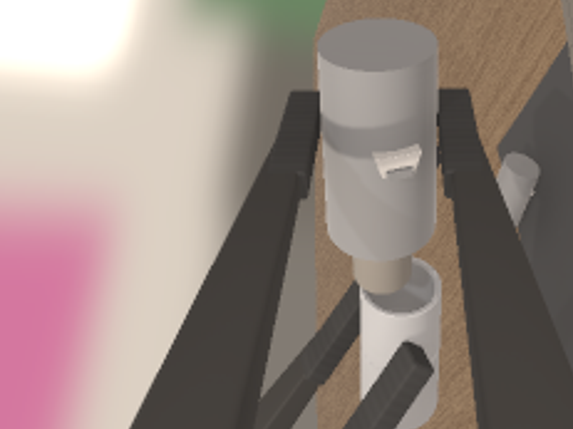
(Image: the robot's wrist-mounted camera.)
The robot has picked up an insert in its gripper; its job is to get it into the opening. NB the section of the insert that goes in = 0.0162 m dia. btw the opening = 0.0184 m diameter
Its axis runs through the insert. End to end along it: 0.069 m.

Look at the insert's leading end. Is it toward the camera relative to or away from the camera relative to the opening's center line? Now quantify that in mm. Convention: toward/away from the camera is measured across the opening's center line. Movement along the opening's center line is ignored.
1.1 mm away
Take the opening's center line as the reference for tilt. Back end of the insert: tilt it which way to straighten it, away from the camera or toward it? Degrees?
Away from the camera, 2°
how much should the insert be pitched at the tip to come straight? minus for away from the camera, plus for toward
+2°
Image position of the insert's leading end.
(382, 271)
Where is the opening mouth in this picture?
(401, 283)
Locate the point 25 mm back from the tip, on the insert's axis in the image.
(381, 196)
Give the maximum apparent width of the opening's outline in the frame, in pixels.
67
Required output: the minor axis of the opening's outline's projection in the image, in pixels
51
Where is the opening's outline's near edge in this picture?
(401, 310)
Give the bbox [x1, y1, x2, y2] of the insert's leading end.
[355, 250, 410, 294]
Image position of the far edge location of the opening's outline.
(400, 259)
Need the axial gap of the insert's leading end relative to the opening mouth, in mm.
3.1
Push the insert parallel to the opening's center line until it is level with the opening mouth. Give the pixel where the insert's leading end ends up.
(382, 280)
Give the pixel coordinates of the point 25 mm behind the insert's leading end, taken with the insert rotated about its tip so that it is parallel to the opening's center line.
(383, 194)
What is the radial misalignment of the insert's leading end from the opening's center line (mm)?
5.2
